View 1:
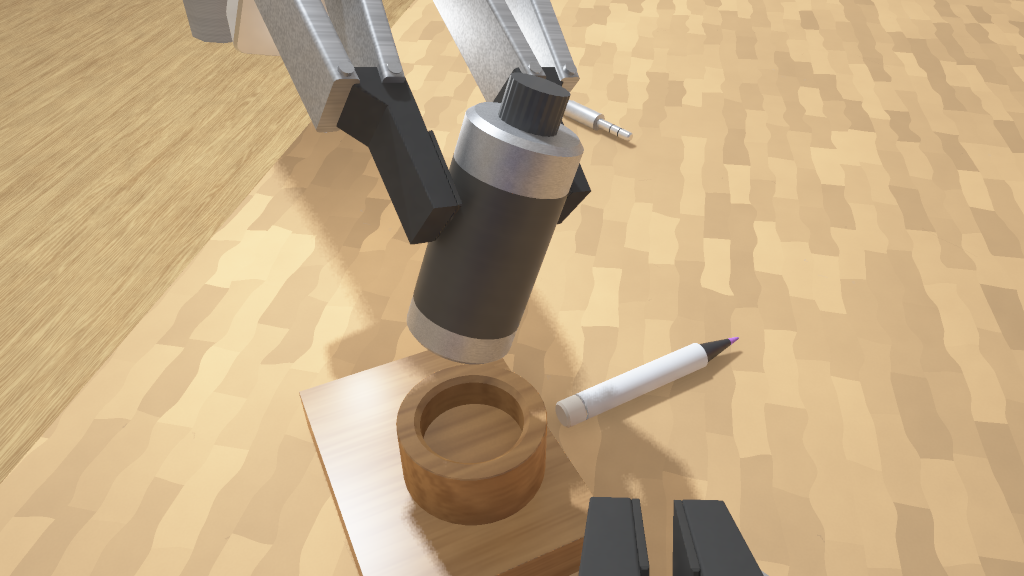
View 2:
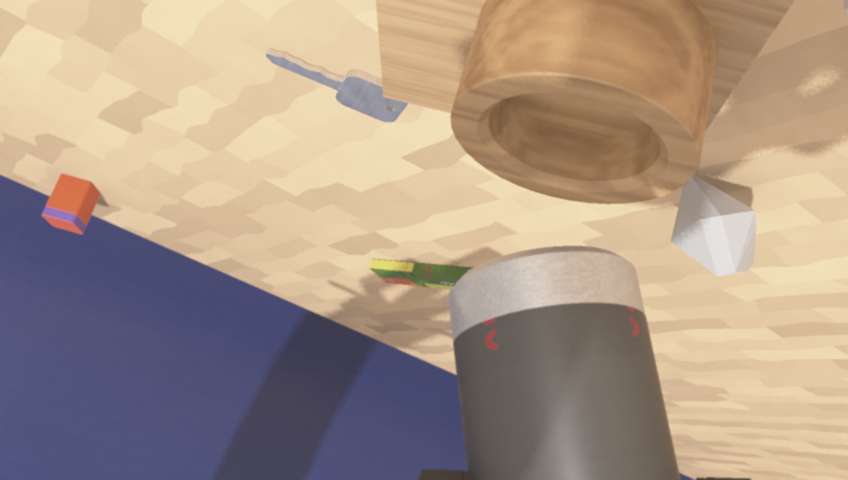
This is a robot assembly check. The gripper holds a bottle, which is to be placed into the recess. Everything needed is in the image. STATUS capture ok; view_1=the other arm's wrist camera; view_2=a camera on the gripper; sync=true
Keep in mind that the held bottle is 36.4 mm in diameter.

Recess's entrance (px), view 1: (471, 417)
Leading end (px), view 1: (457, 335)
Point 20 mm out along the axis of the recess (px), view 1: (469, 378)
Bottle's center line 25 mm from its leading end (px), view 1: (478, 272)
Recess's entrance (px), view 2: (570, 147)
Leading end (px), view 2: (539, 278)
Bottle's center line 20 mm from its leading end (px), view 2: (555, 379)
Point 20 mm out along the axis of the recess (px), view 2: (550, 229)
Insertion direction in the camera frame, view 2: [0.26, -0.90, 0.34]
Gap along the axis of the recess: 33.9 mm
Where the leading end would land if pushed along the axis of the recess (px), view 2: (574, 129)
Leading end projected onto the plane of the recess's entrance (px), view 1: (462, 402)

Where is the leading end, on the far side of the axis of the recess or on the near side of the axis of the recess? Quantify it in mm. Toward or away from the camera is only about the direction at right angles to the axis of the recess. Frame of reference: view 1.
Far side, 7.2 mm

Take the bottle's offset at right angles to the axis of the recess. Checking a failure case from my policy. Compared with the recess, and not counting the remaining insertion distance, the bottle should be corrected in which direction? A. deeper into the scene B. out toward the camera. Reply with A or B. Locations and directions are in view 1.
B

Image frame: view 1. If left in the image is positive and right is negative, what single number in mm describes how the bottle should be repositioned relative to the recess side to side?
-3.2 mm

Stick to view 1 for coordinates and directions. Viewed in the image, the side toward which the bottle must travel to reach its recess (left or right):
Right

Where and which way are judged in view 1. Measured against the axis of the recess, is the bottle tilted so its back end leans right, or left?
Right

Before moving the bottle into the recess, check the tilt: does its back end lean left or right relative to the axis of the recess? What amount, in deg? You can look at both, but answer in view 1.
Right, 19 degrees

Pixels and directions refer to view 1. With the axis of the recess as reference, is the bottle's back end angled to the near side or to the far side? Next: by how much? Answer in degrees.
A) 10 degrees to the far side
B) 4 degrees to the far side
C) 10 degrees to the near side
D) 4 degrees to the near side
A

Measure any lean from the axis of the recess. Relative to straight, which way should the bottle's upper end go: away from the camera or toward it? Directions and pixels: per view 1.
Its upper end should go toward the camera.

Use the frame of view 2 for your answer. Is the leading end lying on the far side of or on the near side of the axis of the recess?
Near side

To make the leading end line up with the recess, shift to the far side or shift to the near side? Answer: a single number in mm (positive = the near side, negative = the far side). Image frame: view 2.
-7.9
